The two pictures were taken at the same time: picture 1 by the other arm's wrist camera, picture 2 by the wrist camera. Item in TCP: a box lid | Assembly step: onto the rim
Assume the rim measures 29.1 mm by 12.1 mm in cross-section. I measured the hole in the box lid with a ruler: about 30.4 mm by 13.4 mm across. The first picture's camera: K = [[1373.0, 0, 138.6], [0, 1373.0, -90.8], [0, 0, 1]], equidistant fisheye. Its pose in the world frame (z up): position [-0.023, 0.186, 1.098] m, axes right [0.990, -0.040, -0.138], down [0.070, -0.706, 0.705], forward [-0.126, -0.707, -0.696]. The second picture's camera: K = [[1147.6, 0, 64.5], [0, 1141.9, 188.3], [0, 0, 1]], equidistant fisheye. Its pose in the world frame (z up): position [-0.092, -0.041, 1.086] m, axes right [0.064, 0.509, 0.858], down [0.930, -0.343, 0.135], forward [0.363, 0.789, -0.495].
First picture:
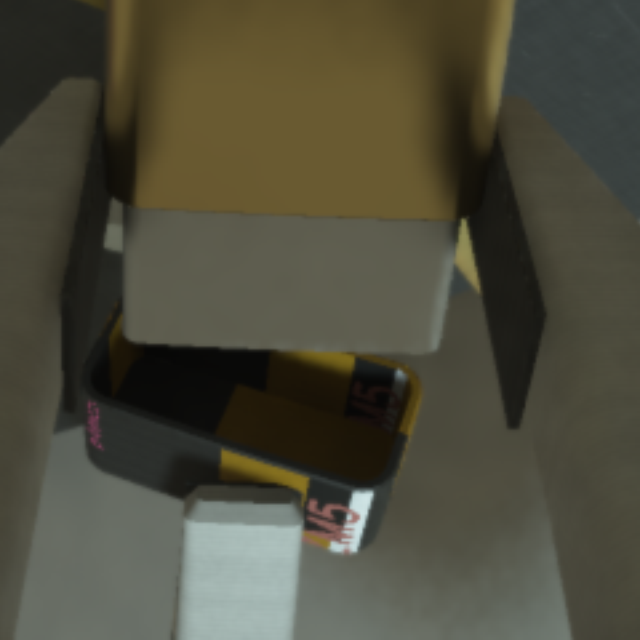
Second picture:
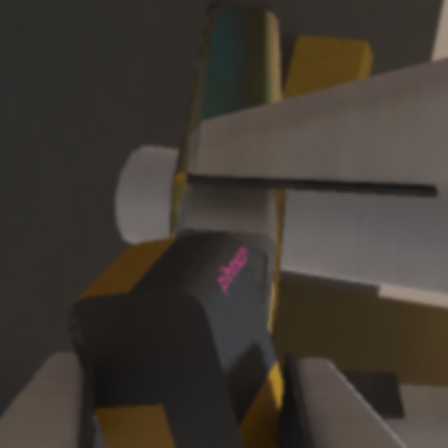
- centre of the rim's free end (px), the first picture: (281, 307)
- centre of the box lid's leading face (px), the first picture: (251, 384)
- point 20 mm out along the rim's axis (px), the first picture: (266, 452)
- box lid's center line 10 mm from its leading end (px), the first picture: (246, 432)
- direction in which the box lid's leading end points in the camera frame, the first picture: [-0.01, -0.77, -0.63]
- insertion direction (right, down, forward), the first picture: [0.01, -0.91, -0.41]
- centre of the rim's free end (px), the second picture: (217, 339)
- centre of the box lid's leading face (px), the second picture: (213, 366)
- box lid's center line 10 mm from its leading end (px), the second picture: (184, 410)
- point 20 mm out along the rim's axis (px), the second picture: (209, 429)
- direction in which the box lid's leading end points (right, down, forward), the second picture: [0.42, -0.34, 0.84]
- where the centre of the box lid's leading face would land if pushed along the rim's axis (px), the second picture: (217, 323)
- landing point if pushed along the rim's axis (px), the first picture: (258, 305)
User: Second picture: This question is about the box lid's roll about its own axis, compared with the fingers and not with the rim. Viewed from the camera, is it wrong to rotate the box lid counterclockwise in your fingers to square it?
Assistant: Yes
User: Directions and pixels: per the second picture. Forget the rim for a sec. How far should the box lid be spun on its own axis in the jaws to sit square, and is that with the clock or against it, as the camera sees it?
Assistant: 18 degrees with the clock
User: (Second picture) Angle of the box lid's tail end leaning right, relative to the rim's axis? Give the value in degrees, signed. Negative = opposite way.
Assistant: -15
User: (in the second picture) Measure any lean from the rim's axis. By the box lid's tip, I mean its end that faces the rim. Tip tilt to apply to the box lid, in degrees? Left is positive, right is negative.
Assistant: +15°
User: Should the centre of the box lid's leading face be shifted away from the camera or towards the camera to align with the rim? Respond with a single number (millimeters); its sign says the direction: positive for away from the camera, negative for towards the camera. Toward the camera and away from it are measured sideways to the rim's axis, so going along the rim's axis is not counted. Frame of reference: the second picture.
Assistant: 2.2
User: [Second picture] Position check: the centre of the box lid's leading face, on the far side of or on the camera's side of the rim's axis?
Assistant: camera's side
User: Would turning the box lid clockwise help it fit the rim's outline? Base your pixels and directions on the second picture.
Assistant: Yes.
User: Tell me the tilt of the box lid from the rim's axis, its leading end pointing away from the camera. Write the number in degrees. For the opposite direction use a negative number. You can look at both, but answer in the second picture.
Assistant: -1
